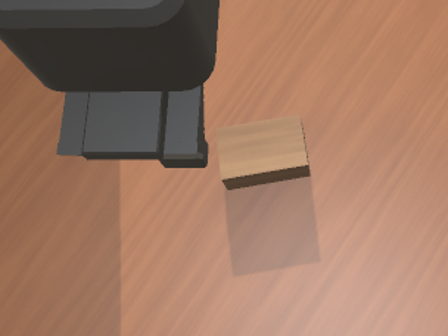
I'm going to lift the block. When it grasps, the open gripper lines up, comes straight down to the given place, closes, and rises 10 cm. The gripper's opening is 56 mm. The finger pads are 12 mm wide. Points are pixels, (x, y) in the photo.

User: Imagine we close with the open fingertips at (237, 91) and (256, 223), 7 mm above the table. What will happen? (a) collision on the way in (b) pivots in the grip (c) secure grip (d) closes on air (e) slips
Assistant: c
